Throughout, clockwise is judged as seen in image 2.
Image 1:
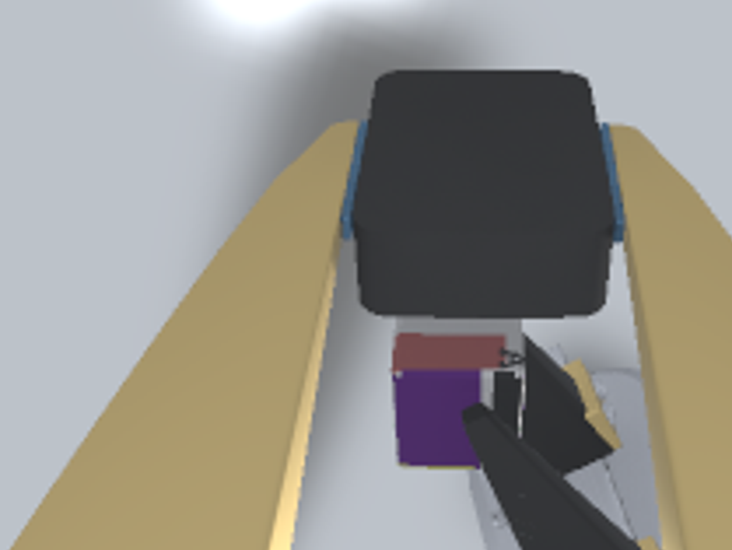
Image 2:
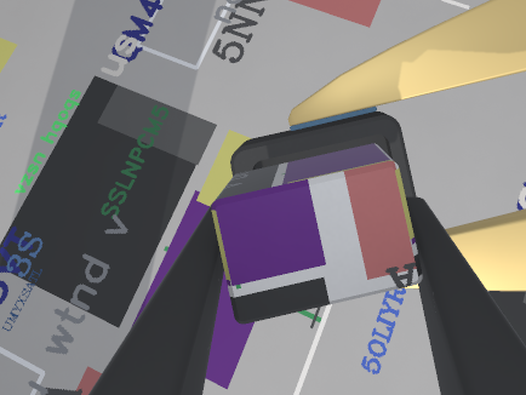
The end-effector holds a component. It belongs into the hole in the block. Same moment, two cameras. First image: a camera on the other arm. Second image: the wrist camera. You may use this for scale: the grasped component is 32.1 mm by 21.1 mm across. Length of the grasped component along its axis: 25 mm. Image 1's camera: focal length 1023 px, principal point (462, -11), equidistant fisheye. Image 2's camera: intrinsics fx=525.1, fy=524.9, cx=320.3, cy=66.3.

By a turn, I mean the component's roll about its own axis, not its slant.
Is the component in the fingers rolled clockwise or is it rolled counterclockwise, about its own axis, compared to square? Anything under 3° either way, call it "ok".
Counterclockwise

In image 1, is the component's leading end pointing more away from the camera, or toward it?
Toward
